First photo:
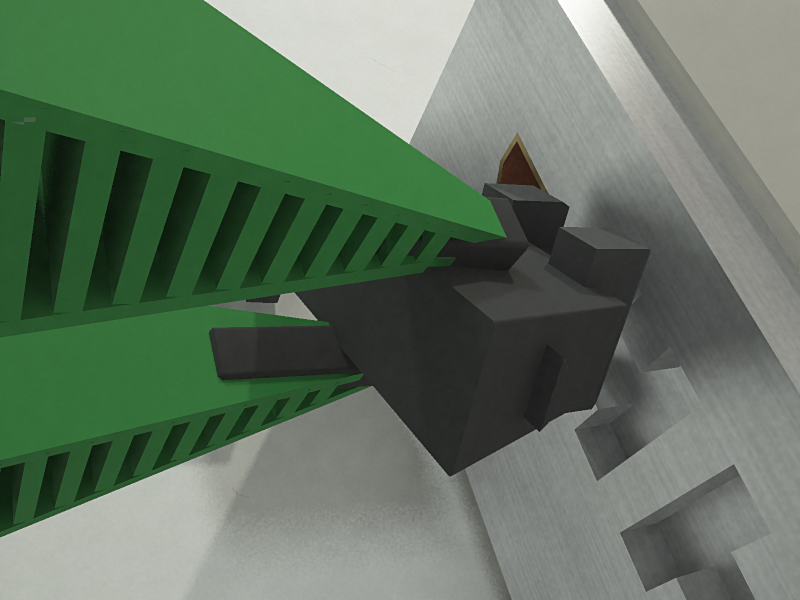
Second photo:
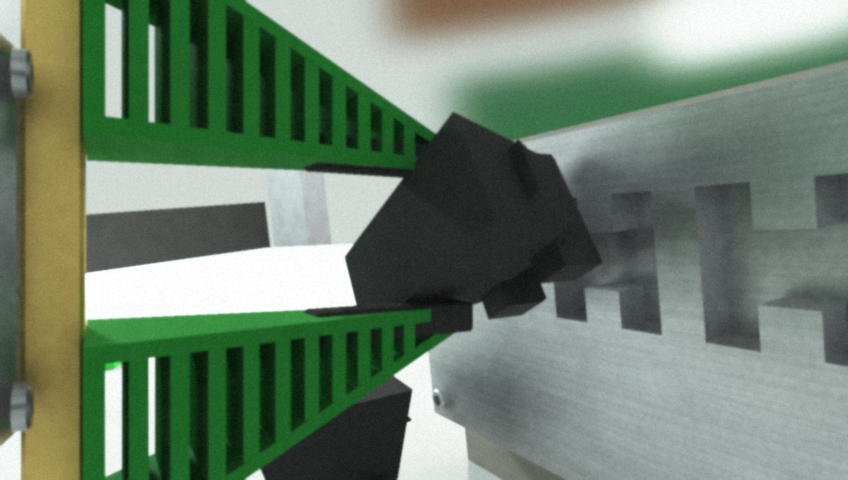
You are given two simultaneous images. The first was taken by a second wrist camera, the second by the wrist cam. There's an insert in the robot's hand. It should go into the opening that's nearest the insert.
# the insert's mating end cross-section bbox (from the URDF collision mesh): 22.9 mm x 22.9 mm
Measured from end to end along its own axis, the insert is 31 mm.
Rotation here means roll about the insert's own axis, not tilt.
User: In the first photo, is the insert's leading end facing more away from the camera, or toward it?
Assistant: away
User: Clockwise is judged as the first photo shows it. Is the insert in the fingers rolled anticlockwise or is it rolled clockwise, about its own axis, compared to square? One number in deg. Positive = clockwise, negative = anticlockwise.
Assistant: -29
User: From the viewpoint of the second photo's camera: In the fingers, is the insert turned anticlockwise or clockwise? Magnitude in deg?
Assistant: anticlockwise, 29°
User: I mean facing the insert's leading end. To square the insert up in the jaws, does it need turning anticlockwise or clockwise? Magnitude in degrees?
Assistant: anticlockwise, 29°
